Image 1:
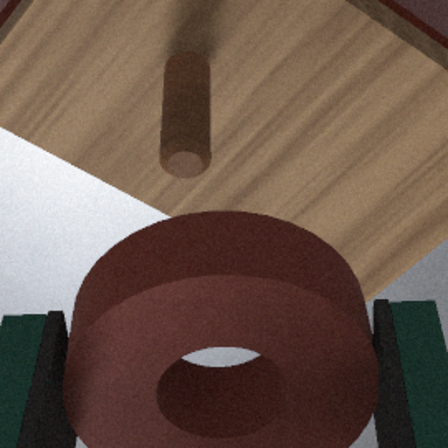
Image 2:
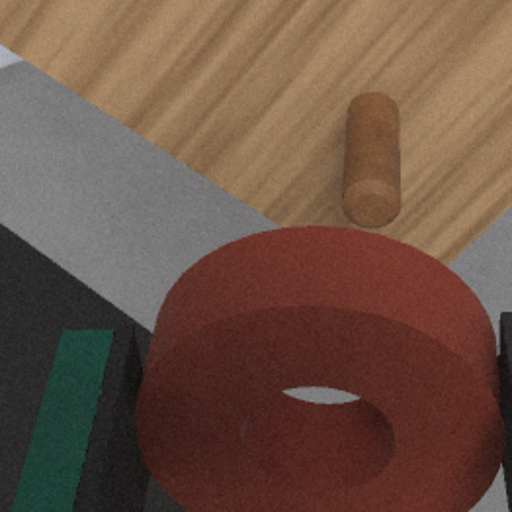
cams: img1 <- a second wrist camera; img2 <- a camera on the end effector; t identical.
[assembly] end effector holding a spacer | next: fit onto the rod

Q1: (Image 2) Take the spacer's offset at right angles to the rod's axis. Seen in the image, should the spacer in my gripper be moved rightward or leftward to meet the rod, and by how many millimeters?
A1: Rightward, 5 mm

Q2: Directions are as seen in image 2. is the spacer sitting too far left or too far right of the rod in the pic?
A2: too far left

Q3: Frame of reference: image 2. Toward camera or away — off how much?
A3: 1 mm toward the camera.

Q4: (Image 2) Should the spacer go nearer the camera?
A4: No

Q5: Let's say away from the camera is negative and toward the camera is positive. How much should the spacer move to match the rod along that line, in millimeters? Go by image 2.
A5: -1 mm

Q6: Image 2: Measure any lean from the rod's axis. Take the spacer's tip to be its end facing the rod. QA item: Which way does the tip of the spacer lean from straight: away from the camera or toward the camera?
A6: The tip leans 5.0° toward the camera.
